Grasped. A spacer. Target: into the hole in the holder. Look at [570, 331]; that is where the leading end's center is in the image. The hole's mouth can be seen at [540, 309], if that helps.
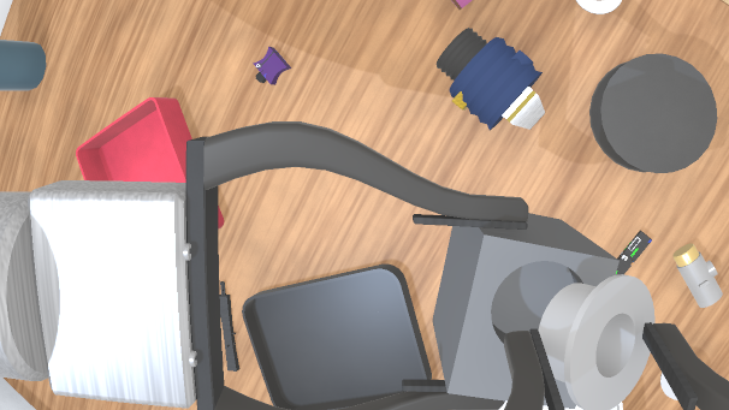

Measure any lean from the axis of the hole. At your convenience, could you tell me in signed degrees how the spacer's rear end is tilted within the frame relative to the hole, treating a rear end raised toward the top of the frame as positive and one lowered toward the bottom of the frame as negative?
+3°
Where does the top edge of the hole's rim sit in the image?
[543, 261]
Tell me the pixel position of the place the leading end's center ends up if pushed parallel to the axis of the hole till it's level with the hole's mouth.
[559, 317]
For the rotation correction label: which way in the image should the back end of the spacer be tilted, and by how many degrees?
Left, 32°
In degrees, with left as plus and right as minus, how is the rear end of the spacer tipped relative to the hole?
-32°
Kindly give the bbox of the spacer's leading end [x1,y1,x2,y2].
[536, 283, 600, 378]
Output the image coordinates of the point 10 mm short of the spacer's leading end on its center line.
[598, 340]
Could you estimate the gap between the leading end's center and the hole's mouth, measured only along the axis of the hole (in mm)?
12
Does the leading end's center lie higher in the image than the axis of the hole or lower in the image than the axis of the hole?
Lower
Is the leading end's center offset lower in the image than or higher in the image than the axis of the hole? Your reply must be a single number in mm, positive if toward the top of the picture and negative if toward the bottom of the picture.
-3
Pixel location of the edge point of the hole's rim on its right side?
[588, 307]
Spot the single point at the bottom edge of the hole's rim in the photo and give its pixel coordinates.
[537, 356]
